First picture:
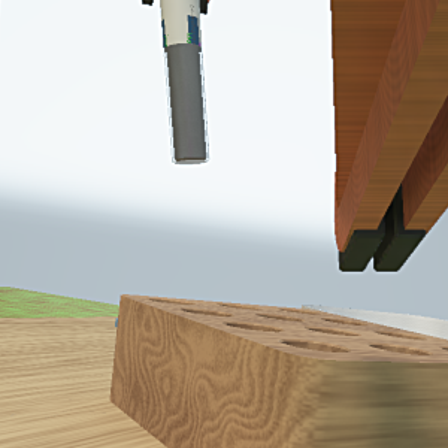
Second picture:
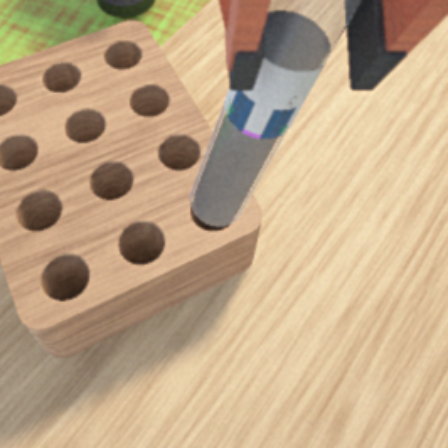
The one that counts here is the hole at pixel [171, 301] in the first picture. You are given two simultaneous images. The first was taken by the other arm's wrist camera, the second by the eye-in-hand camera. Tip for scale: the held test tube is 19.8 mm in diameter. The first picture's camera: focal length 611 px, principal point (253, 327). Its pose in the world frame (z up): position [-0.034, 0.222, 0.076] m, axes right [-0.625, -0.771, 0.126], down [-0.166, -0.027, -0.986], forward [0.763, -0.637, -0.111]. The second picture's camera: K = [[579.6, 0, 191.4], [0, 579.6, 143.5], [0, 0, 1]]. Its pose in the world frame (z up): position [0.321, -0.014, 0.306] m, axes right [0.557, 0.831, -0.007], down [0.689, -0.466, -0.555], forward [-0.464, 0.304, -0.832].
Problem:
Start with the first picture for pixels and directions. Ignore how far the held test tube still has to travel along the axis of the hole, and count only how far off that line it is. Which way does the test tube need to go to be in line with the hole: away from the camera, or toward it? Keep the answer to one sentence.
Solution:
It needs to go toward the camera.
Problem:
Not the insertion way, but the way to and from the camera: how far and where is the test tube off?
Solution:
33 mm too far from the camera
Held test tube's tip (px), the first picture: (190, 162)
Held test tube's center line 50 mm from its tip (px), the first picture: (183, 62)
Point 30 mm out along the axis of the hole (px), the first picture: (178, 238)
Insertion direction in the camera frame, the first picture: [-0.13, 0.99, 0.11]
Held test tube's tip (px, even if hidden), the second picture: (216, 202)
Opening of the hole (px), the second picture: (212, 210)
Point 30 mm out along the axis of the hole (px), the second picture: (214, 179)
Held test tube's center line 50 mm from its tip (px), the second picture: (253, 121)
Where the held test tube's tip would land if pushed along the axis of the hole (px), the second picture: (212, 274)
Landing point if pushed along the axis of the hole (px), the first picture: (175, 296)
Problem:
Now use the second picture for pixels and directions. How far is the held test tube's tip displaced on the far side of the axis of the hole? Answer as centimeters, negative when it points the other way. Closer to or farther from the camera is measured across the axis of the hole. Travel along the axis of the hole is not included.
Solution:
-3.3
